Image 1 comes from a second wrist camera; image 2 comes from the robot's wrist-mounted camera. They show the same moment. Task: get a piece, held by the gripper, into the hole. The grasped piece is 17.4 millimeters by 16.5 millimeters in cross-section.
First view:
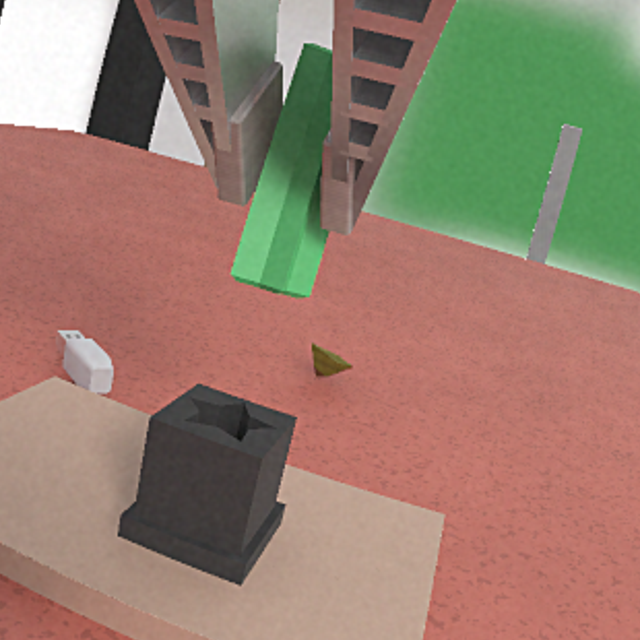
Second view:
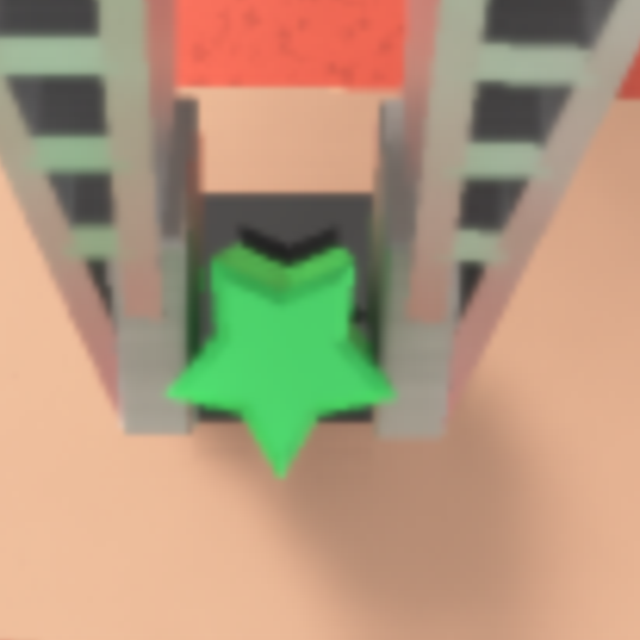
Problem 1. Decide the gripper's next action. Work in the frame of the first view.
Swing the piece's tail end 3° to the left and 10° toward the viewer, pivoting on its tip. Move the piece 1.5 mm to the left and 5.9 mm toward the viewer. Then push it straight in.
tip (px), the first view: (264, 288)
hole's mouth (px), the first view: (227, 417)
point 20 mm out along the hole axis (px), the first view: (248, 325)
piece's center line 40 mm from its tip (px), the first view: (323, 98)
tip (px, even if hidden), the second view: (288, 317)
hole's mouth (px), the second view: (288, 292)
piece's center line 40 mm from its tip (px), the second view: (283, 349)
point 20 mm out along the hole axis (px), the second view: (288, 267)
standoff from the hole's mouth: 26.4 mm
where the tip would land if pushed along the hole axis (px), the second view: (288, 343)
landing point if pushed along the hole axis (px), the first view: (236, 408)
